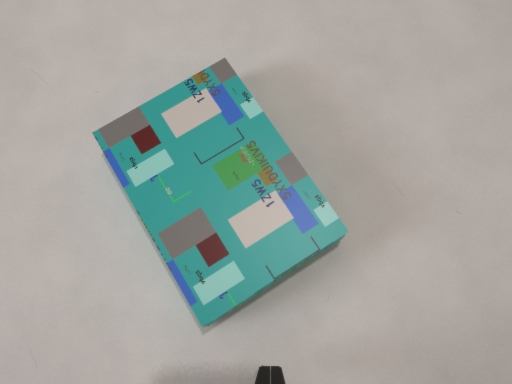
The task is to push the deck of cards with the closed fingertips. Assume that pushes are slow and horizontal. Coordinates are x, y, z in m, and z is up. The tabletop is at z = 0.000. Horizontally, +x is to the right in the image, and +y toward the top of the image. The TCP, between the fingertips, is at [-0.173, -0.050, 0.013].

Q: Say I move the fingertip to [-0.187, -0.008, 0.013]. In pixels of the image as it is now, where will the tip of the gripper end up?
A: [233, 257]

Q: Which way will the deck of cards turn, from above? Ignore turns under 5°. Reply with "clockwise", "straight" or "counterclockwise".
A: straight
